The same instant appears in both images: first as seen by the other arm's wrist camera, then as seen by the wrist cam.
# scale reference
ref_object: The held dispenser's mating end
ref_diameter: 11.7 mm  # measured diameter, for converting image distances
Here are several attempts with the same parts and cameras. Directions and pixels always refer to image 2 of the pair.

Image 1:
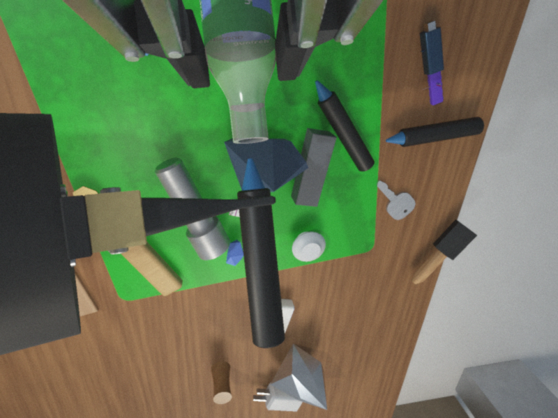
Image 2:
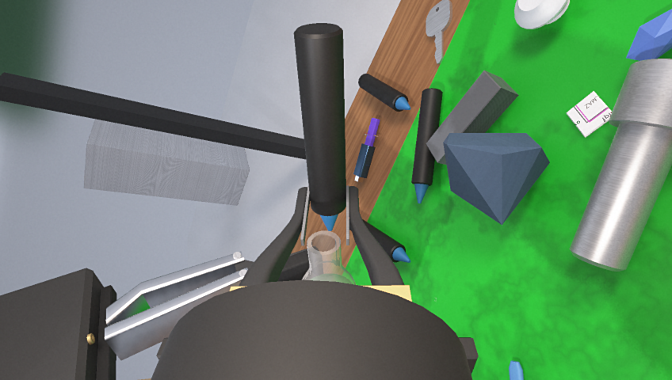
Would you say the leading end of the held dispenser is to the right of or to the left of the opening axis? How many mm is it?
right, 3.6 mm
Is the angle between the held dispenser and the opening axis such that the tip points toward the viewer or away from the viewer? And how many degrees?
0 degrees
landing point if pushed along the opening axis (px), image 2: (330, 241)

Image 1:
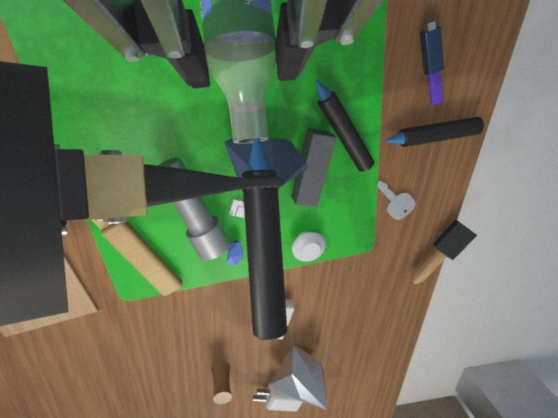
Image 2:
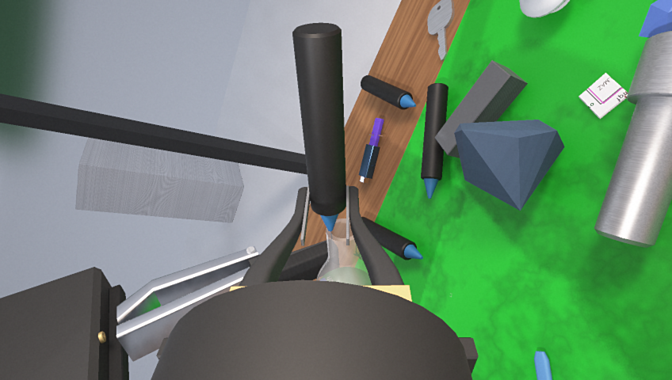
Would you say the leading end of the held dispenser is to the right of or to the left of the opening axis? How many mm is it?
left, 6.3 mm
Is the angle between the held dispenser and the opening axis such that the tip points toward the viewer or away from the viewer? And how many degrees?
away, 2 degrees
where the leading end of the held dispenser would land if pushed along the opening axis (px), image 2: (330, 230)

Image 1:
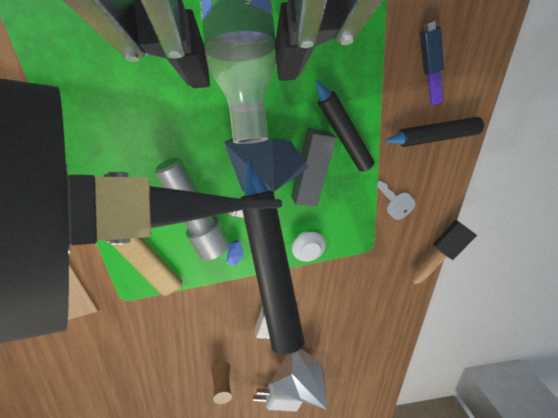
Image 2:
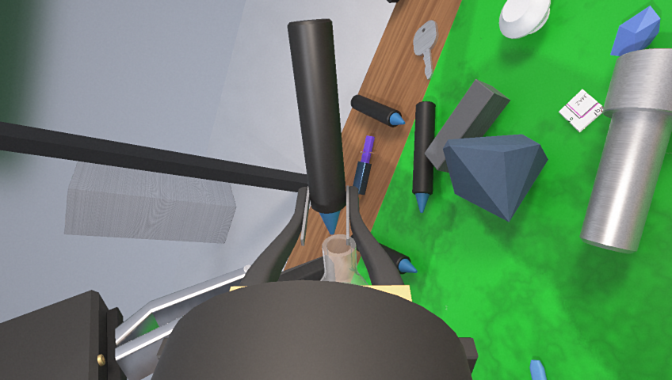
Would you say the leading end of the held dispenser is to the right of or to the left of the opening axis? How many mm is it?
left, 2.9 mm
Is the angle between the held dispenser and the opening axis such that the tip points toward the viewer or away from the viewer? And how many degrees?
toward, 6 degrees
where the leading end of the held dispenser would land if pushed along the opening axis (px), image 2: (333, 249)

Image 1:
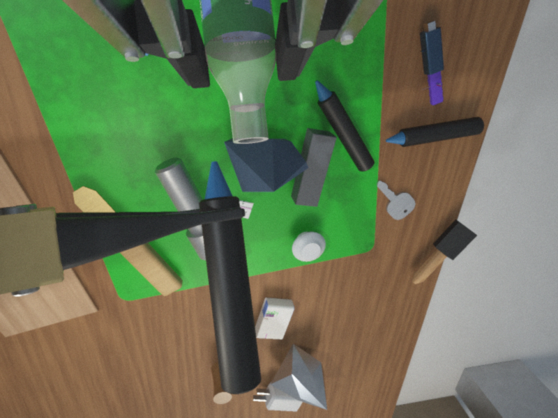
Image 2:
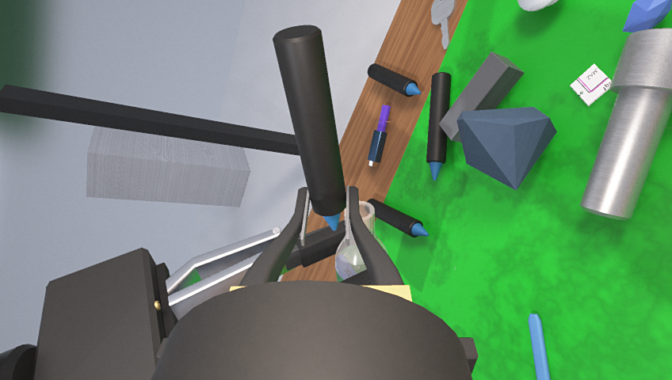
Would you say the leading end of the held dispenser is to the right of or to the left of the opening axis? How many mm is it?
left, 13.5 mm
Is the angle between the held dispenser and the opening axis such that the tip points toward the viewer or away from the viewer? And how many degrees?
away, 1 degree
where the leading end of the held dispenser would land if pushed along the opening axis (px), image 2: (336, 244)

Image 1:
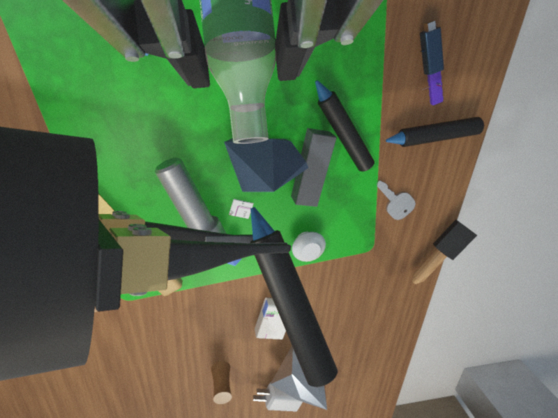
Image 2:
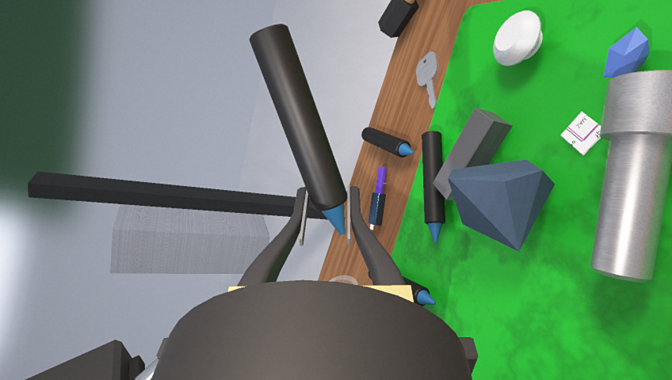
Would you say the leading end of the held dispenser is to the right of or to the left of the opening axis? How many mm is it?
right, 5.5 mm
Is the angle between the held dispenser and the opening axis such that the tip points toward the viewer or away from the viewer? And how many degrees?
toward, 14 degrees
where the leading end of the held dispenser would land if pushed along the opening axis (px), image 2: (352, 285)
